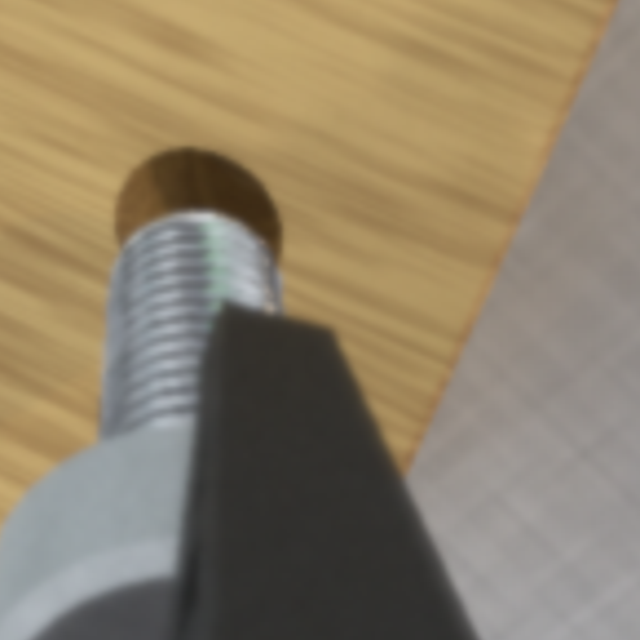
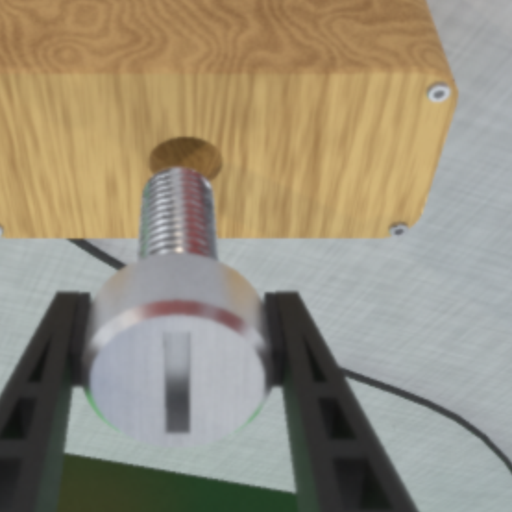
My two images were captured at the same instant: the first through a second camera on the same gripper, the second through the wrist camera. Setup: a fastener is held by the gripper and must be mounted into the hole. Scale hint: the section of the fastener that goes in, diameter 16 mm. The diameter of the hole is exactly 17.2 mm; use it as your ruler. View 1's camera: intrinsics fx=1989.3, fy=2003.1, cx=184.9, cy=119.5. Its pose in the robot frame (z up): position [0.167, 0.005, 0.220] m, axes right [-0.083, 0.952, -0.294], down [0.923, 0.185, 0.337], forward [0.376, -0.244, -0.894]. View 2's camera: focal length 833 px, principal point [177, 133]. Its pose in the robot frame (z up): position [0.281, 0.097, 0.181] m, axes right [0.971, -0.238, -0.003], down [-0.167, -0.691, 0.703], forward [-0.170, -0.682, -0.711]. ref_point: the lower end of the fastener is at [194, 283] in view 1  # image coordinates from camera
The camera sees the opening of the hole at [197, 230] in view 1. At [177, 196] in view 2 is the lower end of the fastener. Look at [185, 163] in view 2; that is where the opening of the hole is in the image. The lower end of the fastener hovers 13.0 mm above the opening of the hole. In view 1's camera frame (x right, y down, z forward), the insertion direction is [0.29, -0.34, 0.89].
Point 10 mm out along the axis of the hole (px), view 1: [166, 272]
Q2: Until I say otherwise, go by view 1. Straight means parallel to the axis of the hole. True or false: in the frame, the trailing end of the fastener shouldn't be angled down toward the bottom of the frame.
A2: True
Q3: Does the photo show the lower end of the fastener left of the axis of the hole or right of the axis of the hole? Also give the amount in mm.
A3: Right, 3.7 mm
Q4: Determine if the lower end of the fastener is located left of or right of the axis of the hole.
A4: Right
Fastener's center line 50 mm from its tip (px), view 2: [177, 354]
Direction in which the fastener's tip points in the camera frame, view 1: [0.00, -0.45, 0.89]
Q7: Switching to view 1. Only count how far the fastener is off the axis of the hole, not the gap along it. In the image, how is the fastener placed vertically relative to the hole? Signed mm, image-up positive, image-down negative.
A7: +0.7 mm
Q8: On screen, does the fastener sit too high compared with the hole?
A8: Yes
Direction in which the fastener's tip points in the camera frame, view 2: [0.00, -0.45, 0.89]
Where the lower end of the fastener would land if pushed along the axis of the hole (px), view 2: [177, 153]
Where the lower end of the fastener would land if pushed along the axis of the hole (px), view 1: [233, 228]
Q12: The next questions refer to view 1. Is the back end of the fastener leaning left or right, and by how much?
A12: Right, 17°
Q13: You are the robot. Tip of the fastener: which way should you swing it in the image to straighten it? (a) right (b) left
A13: a
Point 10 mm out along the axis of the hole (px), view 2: [185, 195]
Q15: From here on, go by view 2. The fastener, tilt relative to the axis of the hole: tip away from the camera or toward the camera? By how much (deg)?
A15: Away, 18 deg
